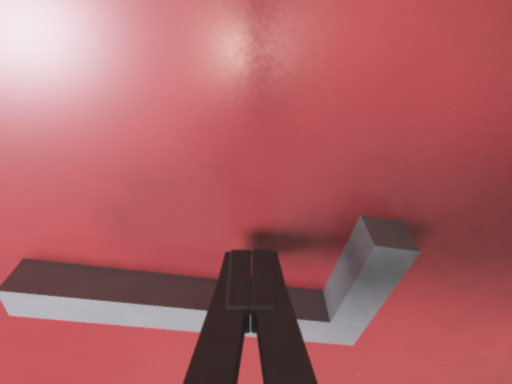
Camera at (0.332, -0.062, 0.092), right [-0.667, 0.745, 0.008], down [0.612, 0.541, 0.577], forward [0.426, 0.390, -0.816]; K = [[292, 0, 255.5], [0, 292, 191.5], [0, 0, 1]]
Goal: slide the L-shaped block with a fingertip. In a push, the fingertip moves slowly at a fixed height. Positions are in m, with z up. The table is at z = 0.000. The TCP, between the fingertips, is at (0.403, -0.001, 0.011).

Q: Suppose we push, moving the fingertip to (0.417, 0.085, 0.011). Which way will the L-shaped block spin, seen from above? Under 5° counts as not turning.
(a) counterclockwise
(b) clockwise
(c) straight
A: b
